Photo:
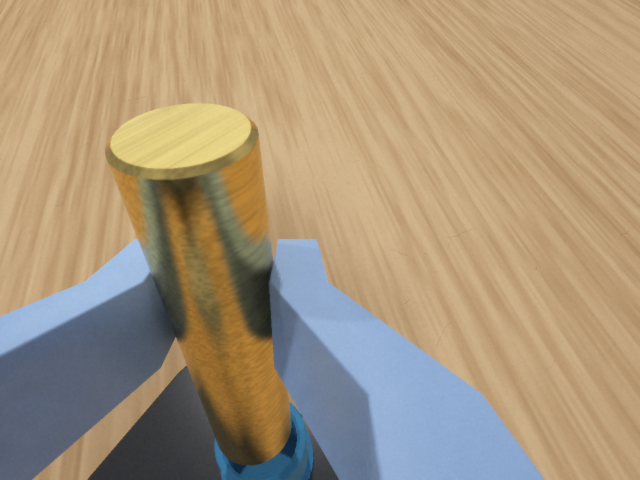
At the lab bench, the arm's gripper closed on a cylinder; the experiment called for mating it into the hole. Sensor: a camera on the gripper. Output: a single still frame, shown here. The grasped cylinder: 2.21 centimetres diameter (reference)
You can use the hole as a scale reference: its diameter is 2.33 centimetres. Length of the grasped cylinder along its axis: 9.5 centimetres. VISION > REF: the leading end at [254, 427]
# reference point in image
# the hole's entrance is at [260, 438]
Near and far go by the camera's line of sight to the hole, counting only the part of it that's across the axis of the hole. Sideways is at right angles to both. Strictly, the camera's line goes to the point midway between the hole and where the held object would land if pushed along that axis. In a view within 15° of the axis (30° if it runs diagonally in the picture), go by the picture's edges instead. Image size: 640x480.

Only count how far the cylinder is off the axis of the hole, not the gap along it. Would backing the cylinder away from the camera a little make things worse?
No
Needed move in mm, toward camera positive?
-0.7 mm
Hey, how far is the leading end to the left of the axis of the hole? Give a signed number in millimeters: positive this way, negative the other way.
0.7
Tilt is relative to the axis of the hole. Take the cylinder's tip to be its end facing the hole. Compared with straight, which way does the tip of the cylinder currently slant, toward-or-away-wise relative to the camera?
Toward the camera
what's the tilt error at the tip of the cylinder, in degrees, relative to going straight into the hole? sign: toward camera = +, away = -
+8°
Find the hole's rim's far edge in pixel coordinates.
[249, 405]
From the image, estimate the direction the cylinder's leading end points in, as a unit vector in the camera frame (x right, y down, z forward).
[0.01, 0.75, 0.66]
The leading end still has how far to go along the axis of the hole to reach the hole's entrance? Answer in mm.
14.2 mm
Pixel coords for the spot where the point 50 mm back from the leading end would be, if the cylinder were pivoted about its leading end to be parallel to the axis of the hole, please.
[227, 350]
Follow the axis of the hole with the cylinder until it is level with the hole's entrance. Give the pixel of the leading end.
[259, 441]
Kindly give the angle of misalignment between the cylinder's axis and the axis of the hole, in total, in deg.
8°
